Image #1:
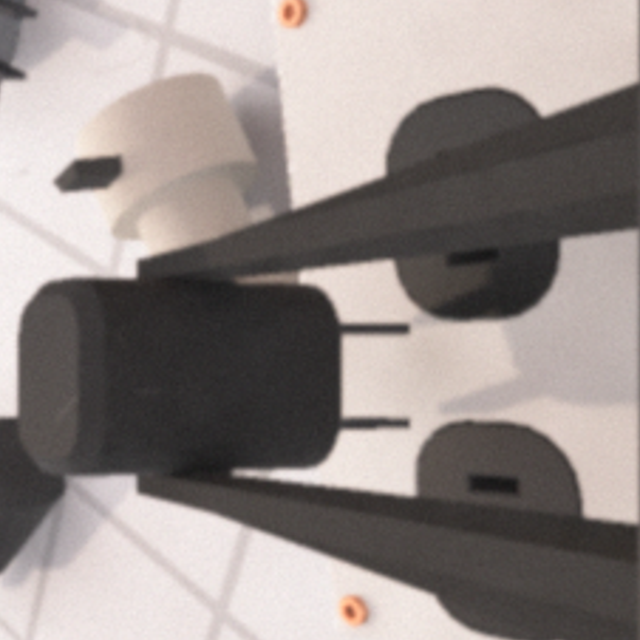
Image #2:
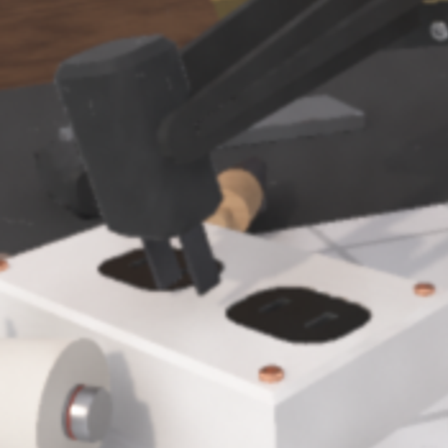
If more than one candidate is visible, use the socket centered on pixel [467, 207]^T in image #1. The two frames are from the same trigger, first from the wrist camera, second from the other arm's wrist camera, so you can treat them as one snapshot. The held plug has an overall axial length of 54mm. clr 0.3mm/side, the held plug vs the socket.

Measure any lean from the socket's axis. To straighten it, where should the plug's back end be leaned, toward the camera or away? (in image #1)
It should be leaned toward the camera.
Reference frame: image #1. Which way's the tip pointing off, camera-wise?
Toward the camera.
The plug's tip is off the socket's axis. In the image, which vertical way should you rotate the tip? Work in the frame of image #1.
Up
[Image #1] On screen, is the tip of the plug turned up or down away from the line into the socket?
down
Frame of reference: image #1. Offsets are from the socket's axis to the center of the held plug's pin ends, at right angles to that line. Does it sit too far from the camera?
Yes.
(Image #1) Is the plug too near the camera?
No
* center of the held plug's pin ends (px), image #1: [395, 376]
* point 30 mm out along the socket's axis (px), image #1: [309, 228]
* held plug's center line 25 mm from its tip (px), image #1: [242, 376]
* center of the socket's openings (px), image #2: [160, 267]
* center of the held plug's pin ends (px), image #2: [190, 287]
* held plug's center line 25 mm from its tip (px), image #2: [154, 181]
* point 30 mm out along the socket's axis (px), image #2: [150, 144]
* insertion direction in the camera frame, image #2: [0.05, 0.95, 0.31]
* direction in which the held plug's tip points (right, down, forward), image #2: [0.27, 0.91, 0.32]
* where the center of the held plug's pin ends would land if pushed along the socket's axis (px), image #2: [191, 304]
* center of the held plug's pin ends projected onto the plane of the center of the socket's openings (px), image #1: [413, 372]
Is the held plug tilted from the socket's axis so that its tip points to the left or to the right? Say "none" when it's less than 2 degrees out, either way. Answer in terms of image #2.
right
